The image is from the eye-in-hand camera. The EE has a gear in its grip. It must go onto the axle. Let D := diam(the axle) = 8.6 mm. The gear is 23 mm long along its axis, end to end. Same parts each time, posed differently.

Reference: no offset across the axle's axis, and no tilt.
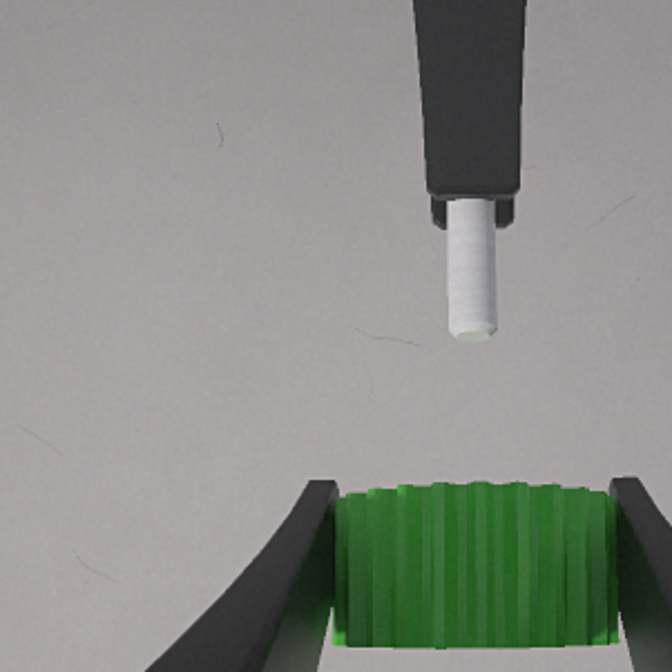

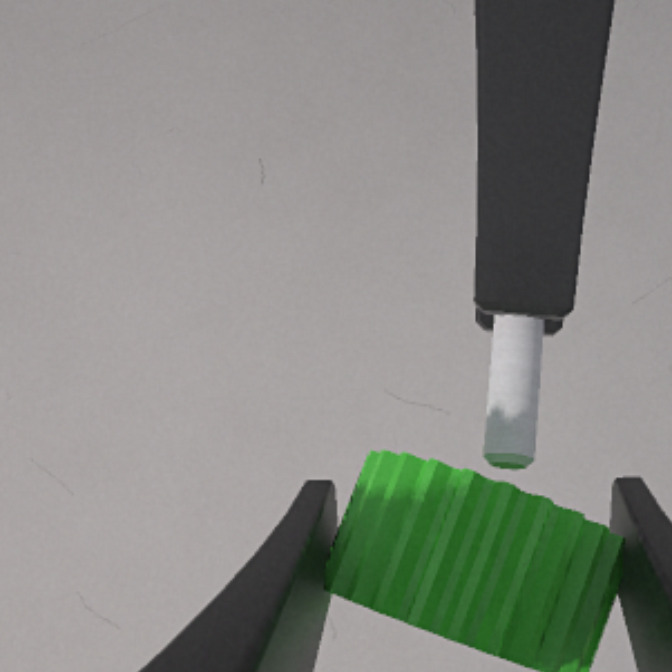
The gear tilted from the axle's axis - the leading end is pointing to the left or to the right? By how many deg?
Right, 15°

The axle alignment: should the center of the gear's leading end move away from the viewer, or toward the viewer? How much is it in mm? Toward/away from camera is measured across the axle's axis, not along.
Toward, 1.9 mm

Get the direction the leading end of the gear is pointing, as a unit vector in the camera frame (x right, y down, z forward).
[0.35, -0.92, 0.19]

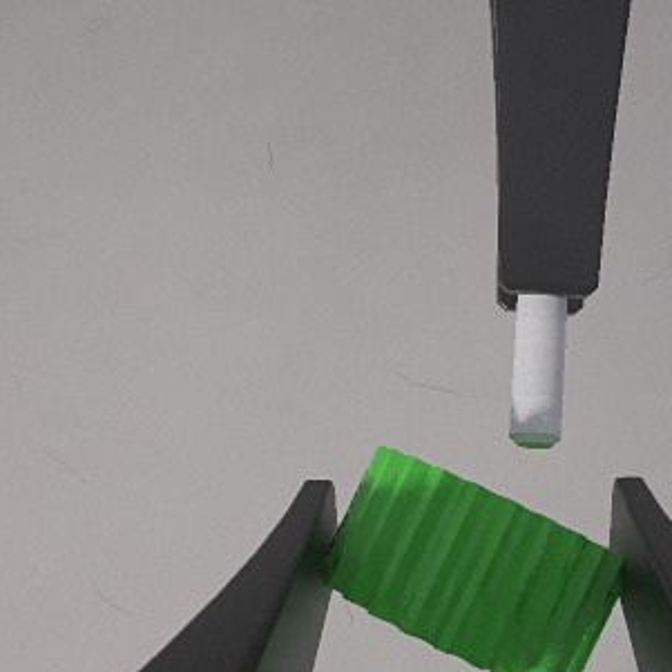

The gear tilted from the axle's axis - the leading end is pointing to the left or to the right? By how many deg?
Right, 21°

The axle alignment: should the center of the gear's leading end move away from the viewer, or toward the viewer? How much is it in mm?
Toward, 2.6 mm

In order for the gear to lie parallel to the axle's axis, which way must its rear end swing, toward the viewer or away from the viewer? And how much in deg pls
Toward, 3°

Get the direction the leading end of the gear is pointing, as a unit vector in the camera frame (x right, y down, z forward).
[0.43, -0.90, 0.10]

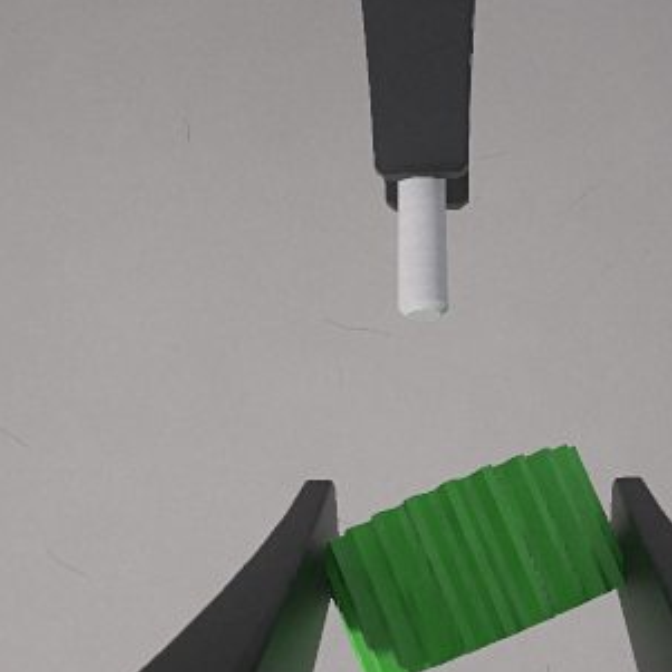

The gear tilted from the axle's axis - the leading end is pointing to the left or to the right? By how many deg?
Left, 21°

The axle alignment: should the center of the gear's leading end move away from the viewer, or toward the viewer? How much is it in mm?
Toward, 2.8 mm

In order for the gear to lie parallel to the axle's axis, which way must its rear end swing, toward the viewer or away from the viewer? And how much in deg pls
Away, 1°

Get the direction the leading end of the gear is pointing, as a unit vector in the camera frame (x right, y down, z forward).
[-0.38, -0.90, 0.21]

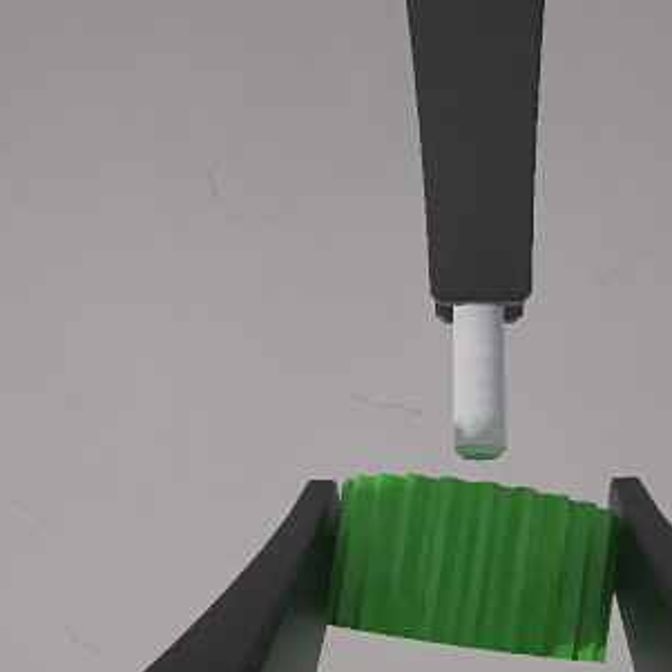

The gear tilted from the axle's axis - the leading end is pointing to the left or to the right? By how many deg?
Right, 8°

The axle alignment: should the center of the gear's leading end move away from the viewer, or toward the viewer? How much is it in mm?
Toward, 4.4 mm

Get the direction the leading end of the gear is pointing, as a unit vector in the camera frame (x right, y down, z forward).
[0.14, -0.97, 0.21]

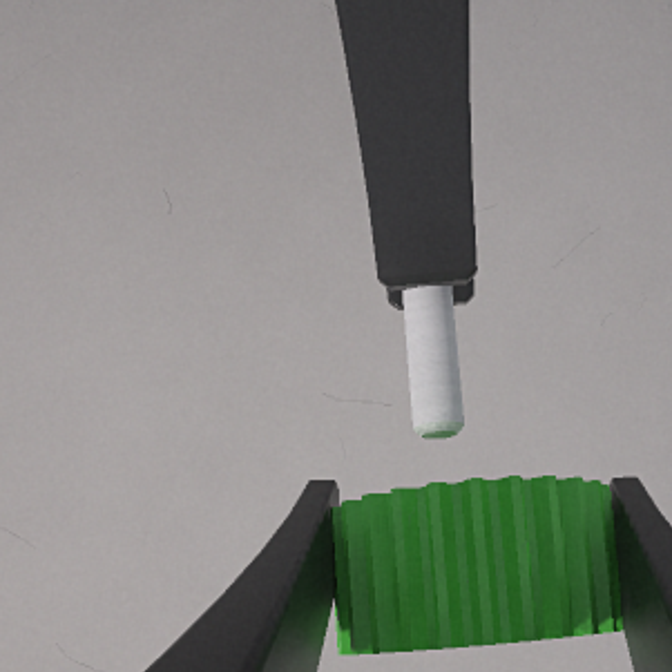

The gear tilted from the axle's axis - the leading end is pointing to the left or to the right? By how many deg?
0°

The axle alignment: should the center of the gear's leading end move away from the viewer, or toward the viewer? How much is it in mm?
Toward, 2.8 mm

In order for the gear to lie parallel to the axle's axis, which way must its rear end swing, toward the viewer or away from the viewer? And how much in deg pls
Away, 1°

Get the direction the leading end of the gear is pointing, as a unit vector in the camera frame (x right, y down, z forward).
[-0.08, -0.97, 0.23]

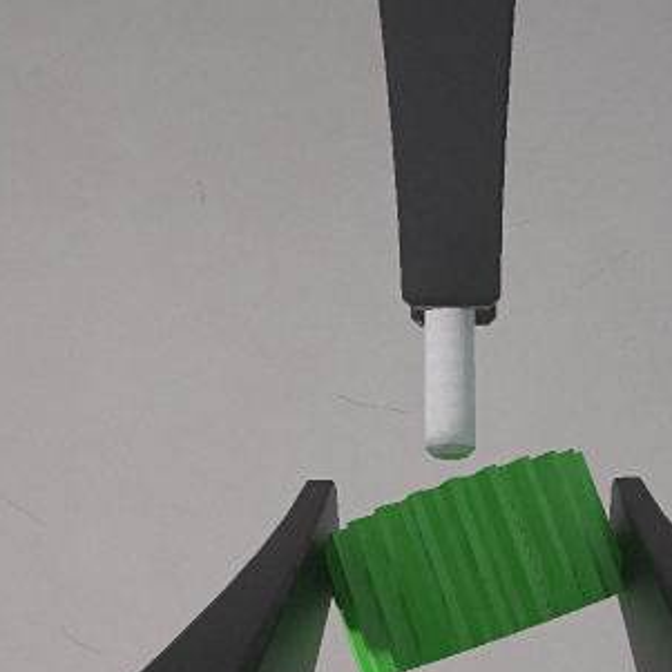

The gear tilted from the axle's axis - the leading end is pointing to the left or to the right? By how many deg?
Left, 19°

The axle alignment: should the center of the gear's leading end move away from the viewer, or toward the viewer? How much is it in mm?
0.0 mm

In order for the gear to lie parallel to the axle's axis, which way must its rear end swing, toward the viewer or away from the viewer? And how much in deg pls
Away, 1°

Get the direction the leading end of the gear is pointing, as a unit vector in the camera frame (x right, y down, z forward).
[-0.33, -0.92, 0.22]
